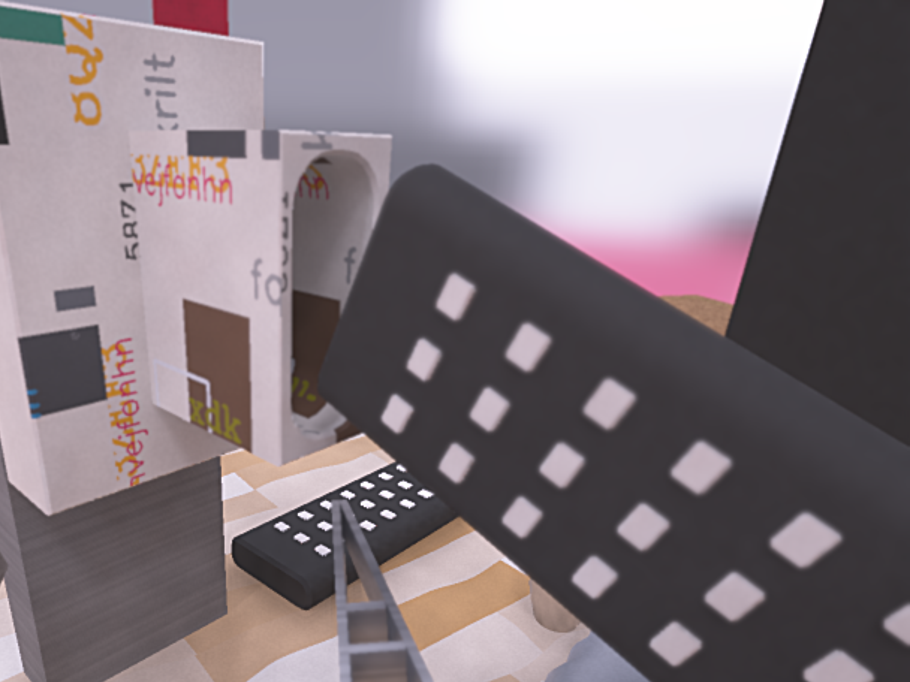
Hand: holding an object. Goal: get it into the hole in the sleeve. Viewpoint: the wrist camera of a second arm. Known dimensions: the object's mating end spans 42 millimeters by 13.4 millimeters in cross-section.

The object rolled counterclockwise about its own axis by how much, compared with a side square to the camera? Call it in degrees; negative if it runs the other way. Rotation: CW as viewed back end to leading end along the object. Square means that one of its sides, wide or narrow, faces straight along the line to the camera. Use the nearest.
28.9
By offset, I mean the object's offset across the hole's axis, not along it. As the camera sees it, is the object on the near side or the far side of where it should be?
the near side
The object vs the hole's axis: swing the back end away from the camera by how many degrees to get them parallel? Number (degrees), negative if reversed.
-10.6
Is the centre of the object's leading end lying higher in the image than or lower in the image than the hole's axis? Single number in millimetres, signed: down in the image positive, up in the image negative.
-3.9
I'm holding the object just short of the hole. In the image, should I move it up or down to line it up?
down
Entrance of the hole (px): [335, 306]
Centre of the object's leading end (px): [369, 289]
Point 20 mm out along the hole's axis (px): [428, 328]
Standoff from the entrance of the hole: 8.1 mm
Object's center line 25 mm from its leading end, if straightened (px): [507, 318]
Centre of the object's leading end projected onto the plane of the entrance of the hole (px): [334, 282]
